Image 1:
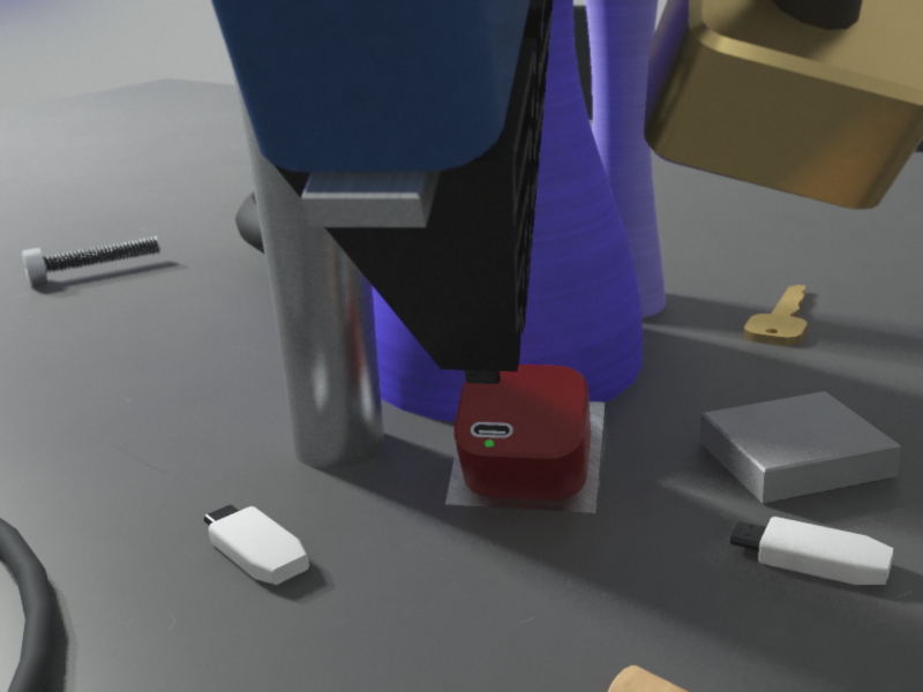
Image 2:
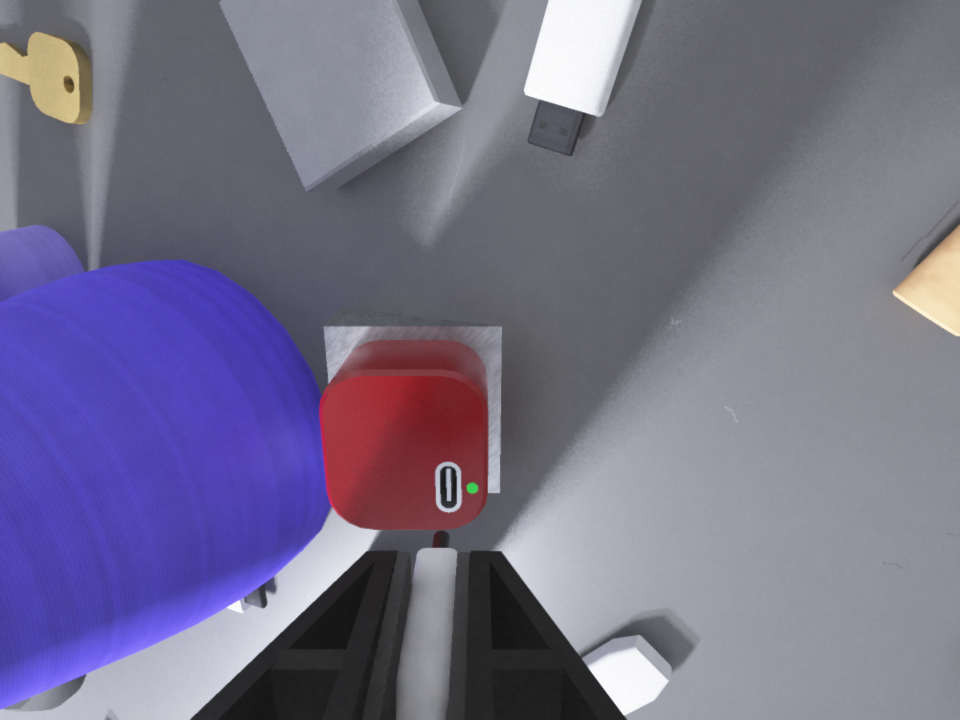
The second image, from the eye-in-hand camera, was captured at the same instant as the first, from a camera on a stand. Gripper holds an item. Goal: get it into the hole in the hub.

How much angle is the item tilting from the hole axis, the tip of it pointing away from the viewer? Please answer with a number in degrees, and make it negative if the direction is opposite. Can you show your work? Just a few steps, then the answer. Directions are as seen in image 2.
If it were straight, the item would be seen about 37° from end-on
It's seen about 37° from end-on
Its rear end leans 37 - 37 = 0°
=> 0
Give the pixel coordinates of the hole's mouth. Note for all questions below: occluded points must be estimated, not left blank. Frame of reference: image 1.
[491, 430]
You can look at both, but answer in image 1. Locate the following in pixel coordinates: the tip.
[483, 380]
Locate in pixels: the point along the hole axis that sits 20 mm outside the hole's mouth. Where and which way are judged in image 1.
[482, 376]
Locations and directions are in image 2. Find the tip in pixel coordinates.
[442, 552]
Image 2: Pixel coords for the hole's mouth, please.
[448, 487]
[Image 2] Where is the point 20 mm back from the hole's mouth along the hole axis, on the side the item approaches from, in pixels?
[441, 559]
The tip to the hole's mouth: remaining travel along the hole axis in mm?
18.6 mm
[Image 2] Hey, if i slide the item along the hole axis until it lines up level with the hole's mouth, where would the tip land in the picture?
[448, 487]
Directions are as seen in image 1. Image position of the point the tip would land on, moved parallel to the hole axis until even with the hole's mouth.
[491, 430]
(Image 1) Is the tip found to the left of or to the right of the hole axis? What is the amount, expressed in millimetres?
0.0 mm
